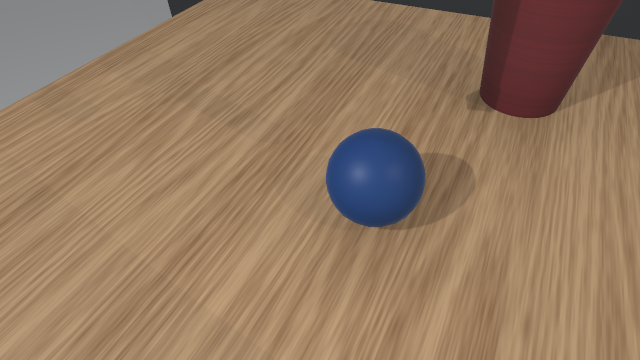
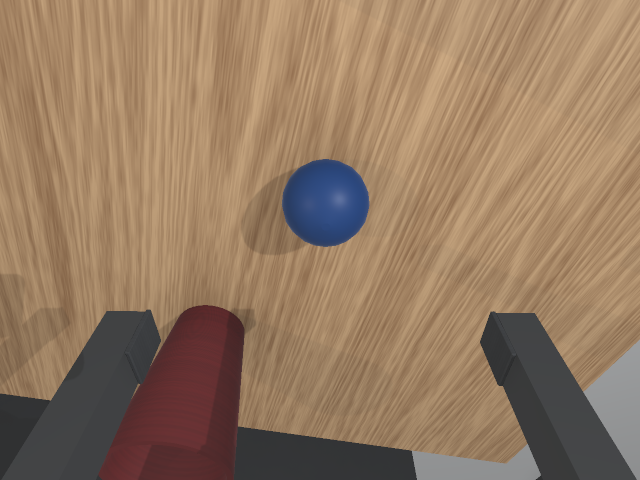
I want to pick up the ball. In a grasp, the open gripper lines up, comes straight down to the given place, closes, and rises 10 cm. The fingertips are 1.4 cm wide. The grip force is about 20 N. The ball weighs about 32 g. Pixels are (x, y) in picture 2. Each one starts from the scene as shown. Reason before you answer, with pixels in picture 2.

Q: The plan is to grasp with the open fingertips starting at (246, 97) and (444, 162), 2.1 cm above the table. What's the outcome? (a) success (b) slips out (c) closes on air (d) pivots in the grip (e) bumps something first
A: Way in: clear.
Between the pads: nothing. They close 1.0 cm to the side of it.
Answer: c

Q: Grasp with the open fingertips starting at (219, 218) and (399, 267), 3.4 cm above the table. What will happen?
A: Way in: clear.
The fingers overlap it by 0.8 cm from their tips.
They meet a corner or a slope.
That's too steep for friction to hold.
Answer: It slips out as the fingers close.

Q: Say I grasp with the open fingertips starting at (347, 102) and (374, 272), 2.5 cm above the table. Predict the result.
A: Way in: clear.
The fingers overlap it by 1.7 cm from their tips.
They meet a corner or a slope.
That's too steep for friction to hold.
Answer: It slips out of the fingers as they lift.

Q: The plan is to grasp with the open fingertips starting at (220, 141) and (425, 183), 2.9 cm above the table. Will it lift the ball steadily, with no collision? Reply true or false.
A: Way in: clear.
The fingers overlap it by 0.9 cm from their tips.
They only catch its edge, so the first finger pushes it aside.
Answer: false

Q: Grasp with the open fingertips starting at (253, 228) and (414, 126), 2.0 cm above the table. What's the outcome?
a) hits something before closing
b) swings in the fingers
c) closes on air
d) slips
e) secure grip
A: Way in: clear.
The fingers overlap it by 2.7 cm from their tips.
Width at the pads: 4.5 cm
Once gripped, the pads press on it about 10° from head-on.
Weight: about 32 g
Center of mass: (325, 203), 0.9 cm horizontally from the middle of where it's gripped
The pads can hold that.
Answer: e

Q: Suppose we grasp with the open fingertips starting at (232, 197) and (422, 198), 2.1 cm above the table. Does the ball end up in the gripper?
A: Way in: clear.
The fingers overlap it by 2.6 cm from their tips.
Width at the pads: 4.6 cm
Once gripped, the pads press on it head-on.
Weight: about 32 g
Center of mass: (325, 203), 0.2 cm horizontally from the middle of where it's gripped
The pads can hold that.
Answer: Yes
